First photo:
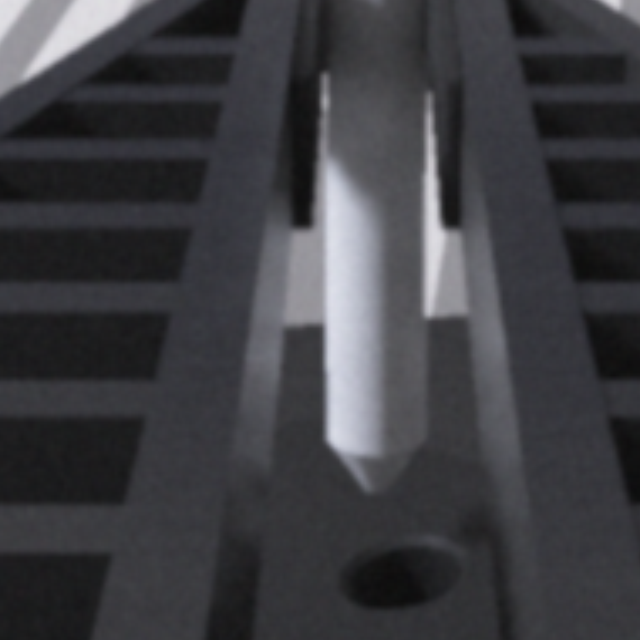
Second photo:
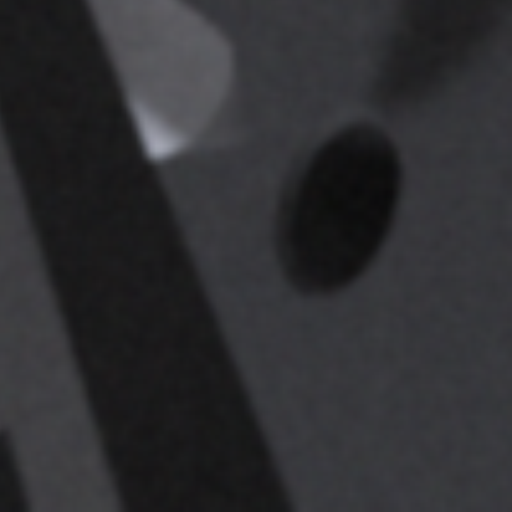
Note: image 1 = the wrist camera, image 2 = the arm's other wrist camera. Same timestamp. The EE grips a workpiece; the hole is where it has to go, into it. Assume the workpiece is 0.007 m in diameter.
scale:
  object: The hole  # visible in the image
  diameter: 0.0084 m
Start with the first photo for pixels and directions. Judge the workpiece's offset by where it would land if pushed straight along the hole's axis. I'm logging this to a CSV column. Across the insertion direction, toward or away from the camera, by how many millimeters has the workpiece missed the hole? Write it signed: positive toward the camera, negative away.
-2.4
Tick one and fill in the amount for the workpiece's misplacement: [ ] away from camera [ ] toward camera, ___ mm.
Away from camera, 2.4 mm
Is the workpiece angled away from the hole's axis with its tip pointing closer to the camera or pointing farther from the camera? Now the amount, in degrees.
3° closer
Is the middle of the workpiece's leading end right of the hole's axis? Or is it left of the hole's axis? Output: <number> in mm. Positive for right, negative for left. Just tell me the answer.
-0.6
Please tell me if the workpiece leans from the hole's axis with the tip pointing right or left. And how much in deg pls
11° left
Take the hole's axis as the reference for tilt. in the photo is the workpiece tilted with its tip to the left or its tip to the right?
left
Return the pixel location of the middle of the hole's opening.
(403, 571)
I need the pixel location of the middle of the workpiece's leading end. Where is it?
(376, 489)
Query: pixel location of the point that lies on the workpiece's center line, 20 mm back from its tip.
(376, 224)
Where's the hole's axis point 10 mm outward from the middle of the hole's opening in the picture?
(377, 449)
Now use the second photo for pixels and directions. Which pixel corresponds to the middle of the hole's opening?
(337, 200)
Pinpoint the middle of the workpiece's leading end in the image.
(232, 133)
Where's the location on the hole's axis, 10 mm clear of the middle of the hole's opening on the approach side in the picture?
(180, 131)
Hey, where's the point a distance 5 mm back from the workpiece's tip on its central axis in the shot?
(165, 82)
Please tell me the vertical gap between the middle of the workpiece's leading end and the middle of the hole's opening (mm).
5.6
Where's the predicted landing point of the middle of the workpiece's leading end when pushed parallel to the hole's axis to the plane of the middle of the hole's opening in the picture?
(318, 171)
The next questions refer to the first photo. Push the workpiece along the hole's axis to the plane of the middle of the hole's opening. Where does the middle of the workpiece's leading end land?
(391, 556)
